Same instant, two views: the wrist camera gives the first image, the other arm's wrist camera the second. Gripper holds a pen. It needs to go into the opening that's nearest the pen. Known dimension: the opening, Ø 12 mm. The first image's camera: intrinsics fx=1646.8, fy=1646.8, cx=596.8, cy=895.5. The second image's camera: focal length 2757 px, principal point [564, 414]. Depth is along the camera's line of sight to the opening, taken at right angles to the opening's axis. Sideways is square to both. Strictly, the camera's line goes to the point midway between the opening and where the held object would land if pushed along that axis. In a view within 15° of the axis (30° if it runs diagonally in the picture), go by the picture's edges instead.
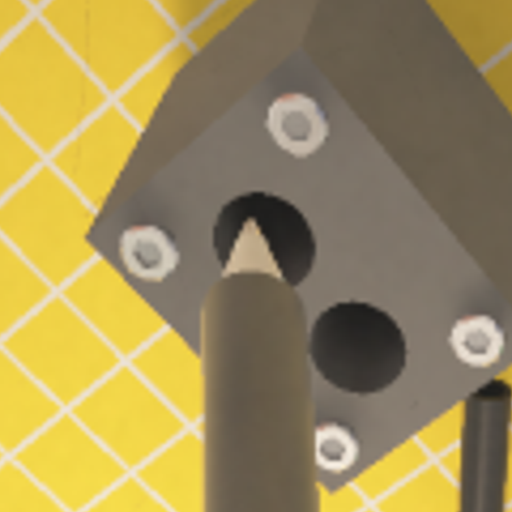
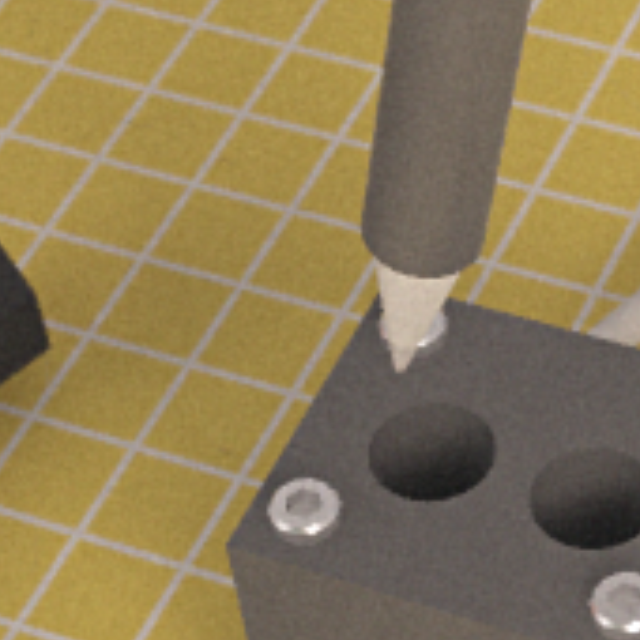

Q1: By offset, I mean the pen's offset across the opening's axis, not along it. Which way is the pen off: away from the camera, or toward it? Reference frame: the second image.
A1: away

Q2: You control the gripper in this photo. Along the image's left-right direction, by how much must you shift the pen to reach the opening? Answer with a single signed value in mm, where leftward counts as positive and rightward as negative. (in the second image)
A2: -1.9 mm

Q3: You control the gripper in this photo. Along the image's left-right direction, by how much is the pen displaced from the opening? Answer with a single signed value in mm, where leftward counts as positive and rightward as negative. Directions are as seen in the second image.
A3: +1.9 mm

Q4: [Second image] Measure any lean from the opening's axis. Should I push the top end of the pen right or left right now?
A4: Left

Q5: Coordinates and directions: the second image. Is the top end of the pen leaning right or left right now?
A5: Right

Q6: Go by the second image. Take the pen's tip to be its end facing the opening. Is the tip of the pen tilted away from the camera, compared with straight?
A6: Yes

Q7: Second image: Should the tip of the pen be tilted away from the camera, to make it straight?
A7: No

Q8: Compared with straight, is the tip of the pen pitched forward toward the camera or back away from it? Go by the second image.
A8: The tip is pitched back away from the camera.
